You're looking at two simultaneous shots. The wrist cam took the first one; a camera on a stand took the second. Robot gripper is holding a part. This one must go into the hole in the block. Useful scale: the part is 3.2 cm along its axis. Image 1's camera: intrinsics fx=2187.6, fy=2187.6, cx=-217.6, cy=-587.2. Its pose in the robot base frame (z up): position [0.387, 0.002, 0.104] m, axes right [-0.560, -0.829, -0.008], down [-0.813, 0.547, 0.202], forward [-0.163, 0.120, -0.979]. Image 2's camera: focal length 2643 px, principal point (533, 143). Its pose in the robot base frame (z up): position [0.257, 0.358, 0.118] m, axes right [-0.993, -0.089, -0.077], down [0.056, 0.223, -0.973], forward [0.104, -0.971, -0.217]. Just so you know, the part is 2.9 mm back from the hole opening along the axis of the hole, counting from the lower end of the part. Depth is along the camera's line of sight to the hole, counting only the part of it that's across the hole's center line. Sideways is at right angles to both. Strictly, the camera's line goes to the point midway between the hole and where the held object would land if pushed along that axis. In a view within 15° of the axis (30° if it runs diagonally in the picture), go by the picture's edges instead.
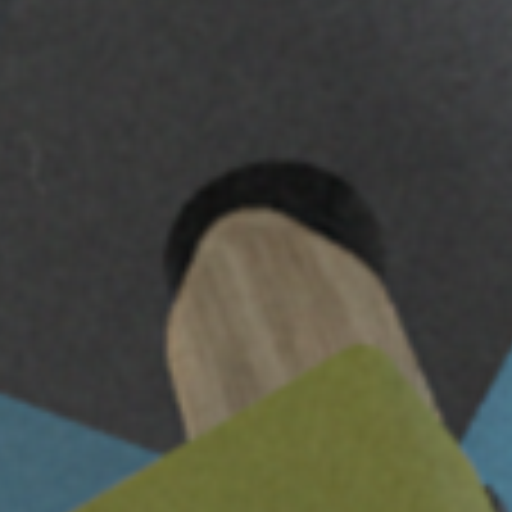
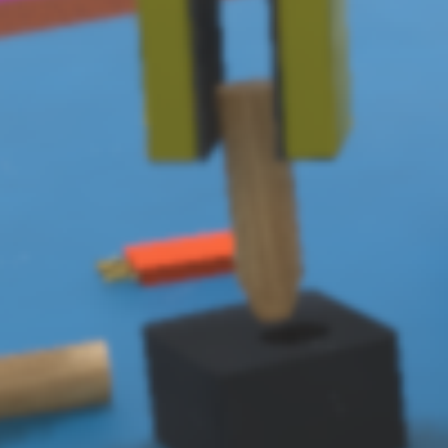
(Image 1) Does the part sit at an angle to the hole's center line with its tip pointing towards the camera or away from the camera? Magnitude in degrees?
0°
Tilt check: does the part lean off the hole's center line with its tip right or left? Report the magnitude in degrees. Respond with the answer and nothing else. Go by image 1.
0°
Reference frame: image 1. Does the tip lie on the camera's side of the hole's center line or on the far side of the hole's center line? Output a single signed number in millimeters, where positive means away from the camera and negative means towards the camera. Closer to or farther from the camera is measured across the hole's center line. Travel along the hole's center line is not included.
-2
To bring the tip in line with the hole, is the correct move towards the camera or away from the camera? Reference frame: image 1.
Away
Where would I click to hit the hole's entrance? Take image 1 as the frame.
(274, 261)
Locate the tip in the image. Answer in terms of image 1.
(253, 259)
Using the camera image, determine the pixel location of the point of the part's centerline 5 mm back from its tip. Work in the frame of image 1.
(278, 331)
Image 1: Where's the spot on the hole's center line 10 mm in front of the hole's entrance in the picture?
(327, 407)
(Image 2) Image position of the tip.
(274, 315)
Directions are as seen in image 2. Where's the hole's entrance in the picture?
(294, 333)
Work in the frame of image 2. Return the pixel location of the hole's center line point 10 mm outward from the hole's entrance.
(287, 263)
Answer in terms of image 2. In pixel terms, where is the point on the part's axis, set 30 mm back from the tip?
(252, 100)
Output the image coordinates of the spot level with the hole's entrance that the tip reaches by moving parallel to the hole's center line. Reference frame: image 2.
(276, 335)
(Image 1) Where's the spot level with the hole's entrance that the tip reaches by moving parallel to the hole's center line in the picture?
(240, 221)
